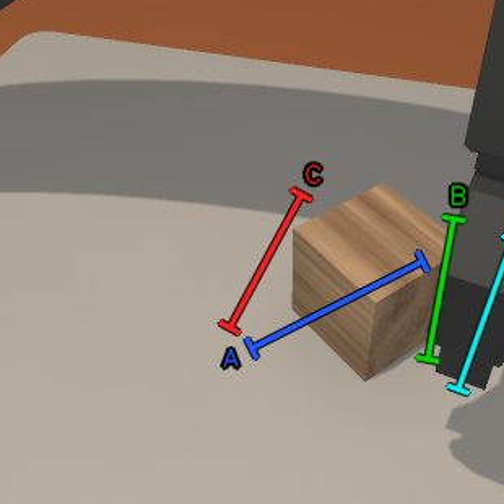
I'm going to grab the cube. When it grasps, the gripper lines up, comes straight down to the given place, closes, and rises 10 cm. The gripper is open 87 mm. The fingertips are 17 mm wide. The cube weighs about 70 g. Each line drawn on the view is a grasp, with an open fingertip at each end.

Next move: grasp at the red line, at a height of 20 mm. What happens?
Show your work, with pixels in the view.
Open fingertips: (229, 327) and (301, 194)
Way in: clear.
Between the pads: nothing. They close 6 mm to the side of it.
Answer: The fingers miss it, and close on air.
